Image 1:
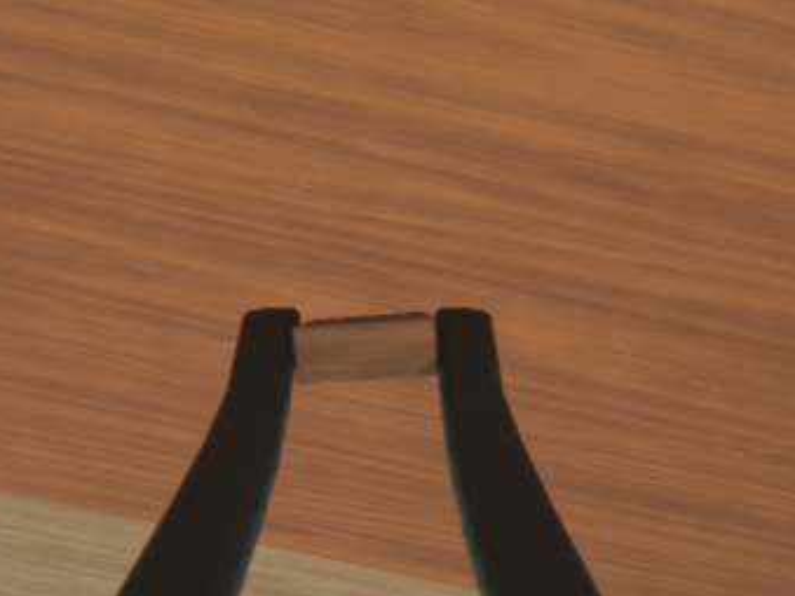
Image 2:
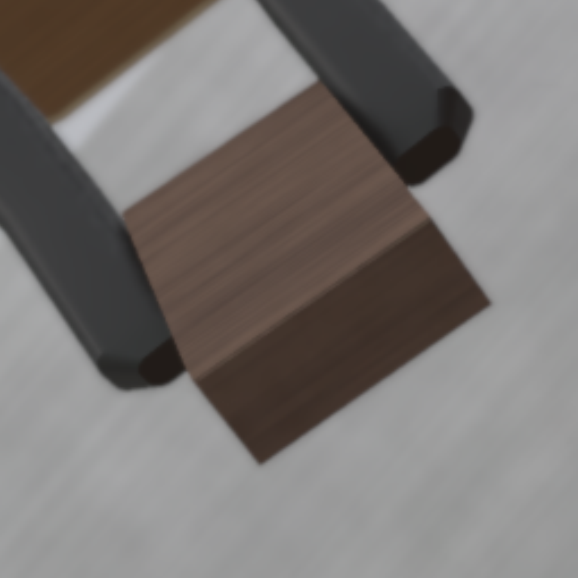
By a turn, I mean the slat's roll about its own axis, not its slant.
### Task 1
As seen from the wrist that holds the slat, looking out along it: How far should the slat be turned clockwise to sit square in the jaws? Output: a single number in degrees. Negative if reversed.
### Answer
4.1
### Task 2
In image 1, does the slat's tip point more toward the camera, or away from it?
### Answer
Away
